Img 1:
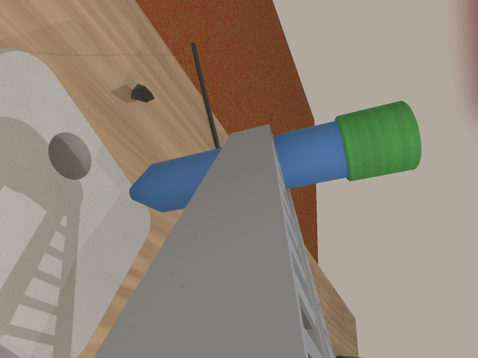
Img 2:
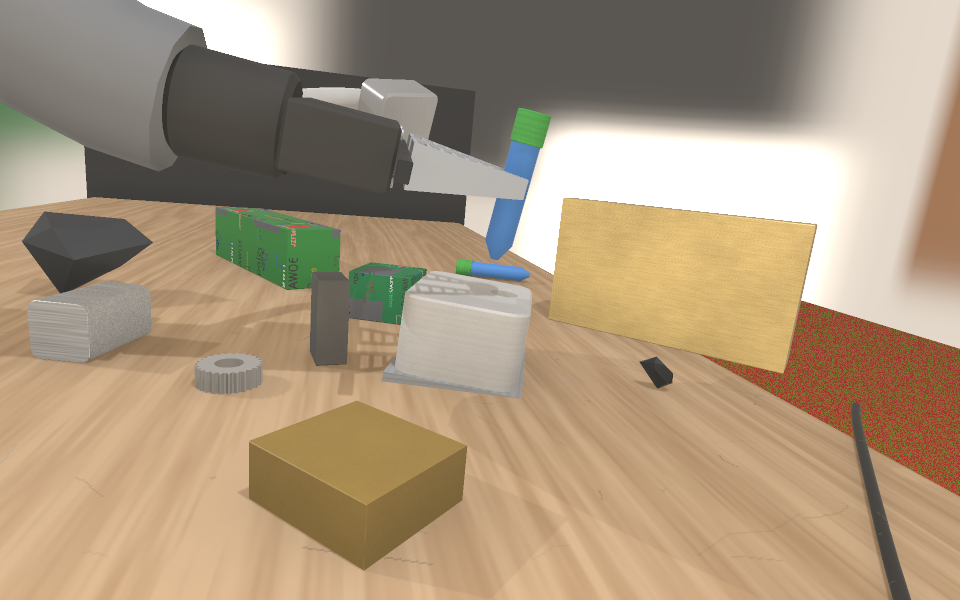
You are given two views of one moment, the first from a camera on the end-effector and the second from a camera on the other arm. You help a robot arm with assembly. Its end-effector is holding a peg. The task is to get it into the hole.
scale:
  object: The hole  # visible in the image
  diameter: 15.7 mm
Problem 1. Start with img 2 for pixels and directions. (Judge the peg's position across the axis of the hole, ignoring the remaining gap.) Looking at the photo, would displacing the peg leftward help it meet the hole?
No
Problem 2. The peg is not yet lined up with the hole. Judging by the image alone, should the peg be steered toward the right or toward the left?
Toward the right
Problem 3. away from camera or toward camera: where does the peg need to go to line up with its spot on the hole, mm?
away from camera, 13.5 mm
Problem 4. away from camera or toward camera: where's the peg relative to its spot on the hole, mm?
toward camera, 13.5 mm
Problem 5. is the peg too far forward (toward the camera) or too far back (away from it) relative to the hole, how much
too far forward, 13.5 mm
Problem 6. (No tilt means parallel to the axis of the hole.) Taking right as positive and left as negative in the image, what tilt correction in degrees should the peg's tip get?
6°
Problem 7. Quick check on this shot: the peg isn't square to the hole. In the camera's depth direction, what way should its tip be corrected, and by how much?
Toward the camera, 4°
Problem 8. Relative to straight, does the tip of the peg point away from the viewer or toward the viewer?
away
